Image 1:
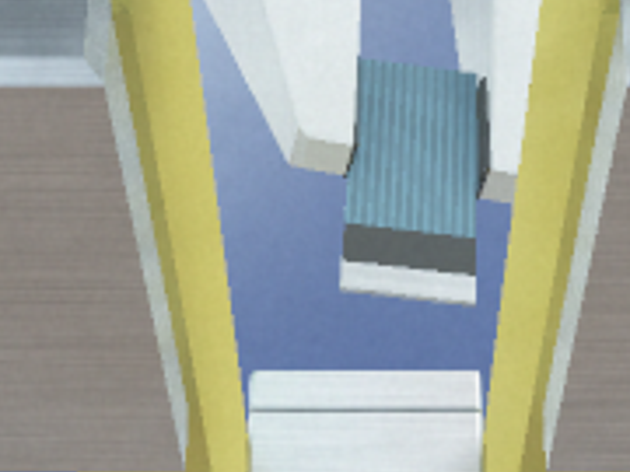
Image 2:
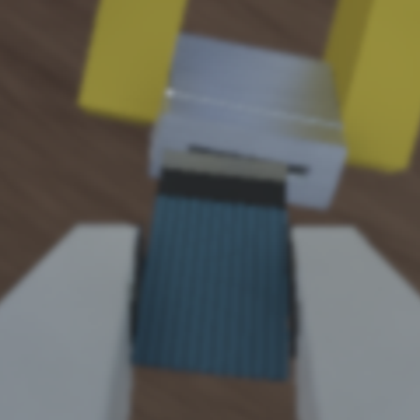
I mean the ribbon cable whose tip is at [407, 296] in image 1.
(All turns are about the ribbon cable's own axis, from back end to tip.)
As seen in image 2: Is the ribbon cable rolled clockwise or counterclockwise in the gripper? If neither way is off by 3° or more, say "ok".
clockwise
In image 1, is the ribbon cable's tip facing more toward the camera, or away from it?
toward
